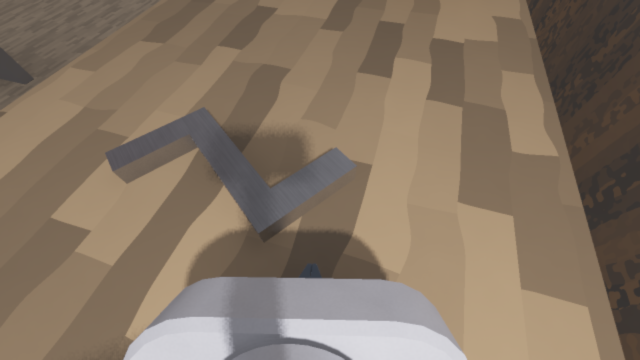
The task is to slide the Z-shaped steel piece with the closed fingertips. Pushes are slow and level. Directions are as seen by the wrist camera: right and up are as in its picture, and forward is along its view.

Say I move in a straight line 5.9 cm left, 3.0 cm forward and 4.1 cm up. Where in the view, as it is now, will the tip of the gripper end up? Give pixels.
(233, 197)

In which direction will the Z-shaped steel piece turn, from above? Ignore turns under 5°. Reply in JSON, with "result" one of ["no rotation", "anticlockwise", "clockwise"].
{"result": "clockwise"}

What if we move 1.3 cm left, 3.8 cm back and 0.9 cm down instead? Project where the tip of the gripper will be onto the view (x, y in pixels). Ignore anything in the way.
(282, 311)

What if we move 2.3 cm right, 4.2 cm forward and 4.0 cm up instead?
(343, 197)

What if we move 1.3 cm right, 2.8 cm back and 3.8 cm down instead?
(335, 357)

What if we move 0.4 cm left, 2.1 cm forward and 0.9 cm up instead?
(307, 243)

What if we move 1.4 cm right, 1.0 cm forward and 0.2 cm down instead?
(334, 263)
